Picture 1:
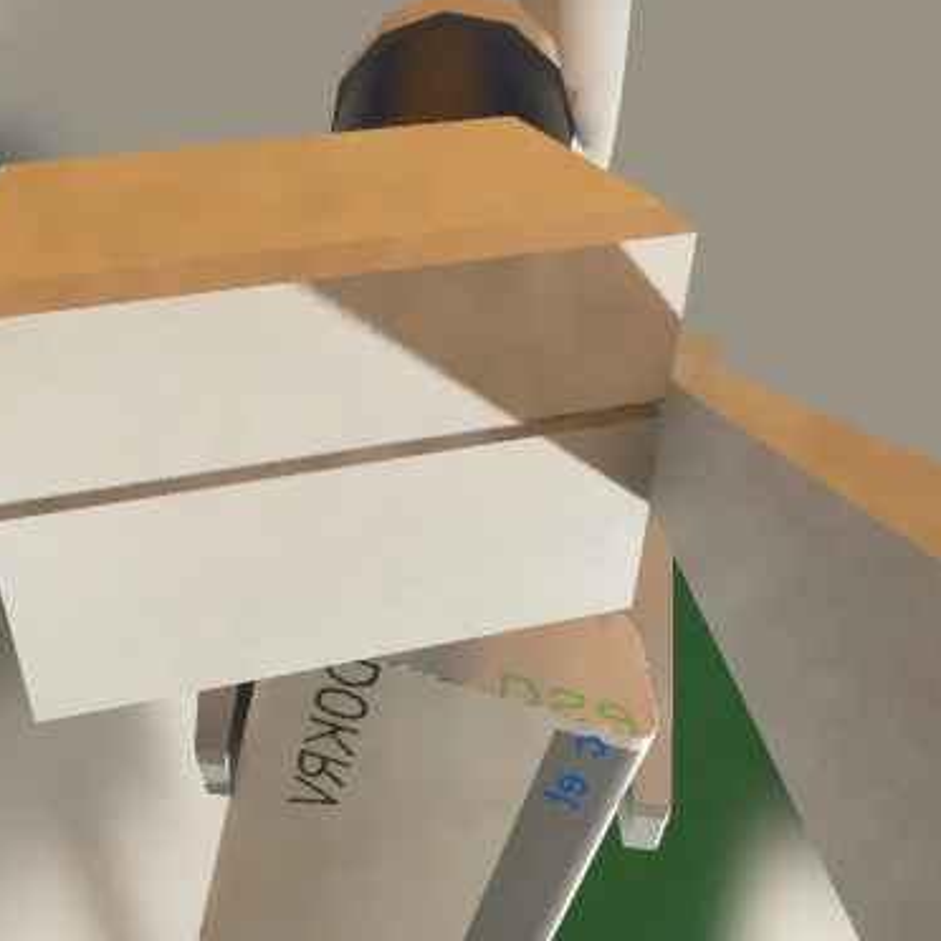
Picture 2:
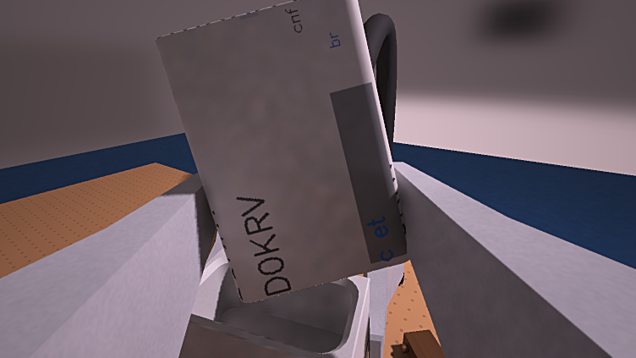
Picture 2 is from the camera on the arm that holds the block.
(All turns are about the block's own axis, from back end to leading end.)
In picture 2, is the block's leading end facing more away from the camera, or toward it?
away
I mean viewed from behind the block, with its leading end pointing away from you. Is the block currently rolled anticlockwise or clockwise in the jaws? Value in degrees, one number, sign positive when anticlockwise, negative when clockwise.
2
